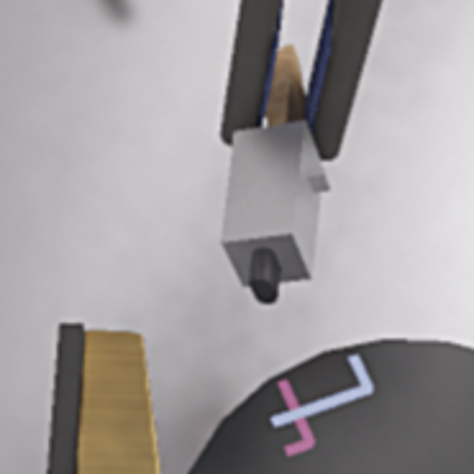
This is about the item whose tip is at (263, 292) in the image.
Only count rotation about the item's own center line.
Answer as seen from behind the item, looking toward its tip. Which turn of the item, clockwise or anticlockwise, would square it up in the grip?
anticlockwise
